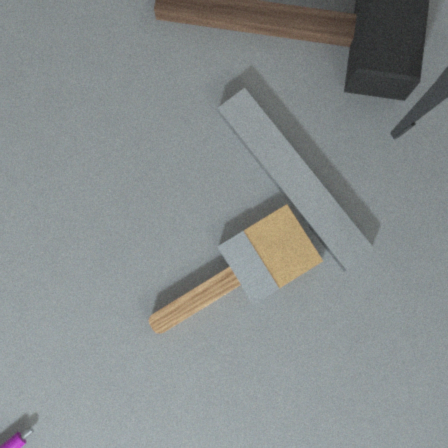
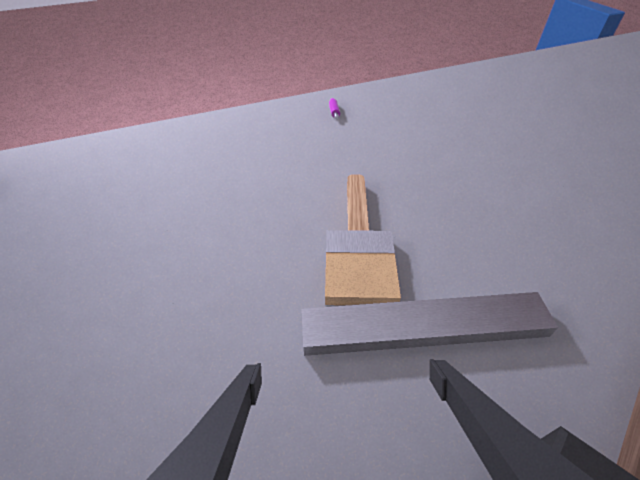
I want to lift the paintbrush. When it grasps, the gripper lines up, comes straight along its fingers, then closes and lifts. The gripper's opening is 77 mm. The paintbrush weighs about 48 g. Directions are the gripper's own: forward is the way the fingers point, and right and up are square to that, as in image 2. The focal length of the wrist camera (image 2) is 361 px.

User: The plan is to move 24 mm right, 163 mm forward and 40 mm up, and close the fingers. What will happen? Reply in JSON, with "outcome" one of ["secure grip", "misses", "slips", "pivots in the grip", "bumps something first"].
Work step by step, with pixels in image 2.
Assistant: Open fingertips: (315, 239) and (401, 237)
Their height above the table: 11 mm
Way in: clear.
The fingers overlap it by 8 mm from their tips.
Width at the pads: 58 mm
Once gripped, the pads press on it head-on.
Weight: about 48 g
Center of mass: (359, 243)
The pads can hold that.
Answer: {"outcome": "secure grip"}

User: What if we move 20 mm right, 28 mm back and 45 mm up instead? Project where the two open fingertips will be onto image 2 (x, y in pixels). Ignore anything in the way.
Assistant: (299, 293) and (508, 288)

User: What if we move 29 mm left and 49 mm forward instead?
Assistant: (227, 333) and (356, 330)

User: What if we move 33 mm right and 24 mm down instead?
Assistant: (333, 420) and (498, 416)

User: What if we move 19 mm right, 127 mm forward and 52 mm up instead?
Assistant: (308, 230) and (406, 228)
